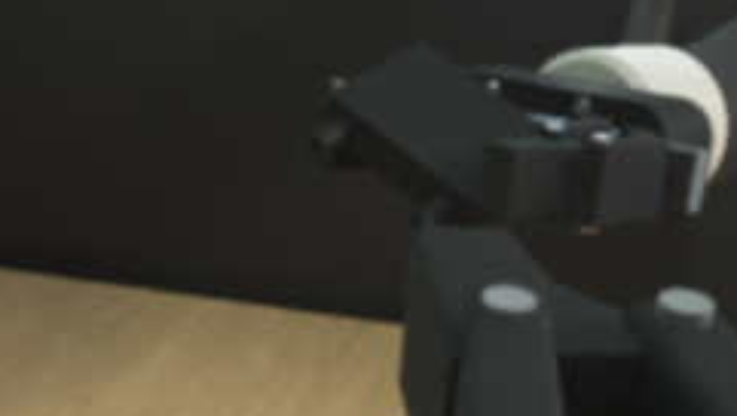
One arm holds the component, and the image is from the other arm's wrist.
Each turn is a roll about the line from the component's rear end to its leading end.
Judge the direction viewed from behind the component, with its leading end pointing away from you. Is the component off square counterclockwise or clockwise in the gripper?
Counterclockwise
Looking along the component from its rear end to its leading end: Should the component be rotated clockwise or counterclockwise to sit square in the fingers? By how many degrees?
26 deg clockwise
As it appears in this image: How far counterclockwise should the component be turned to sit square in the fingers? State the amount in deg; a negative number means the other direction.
26
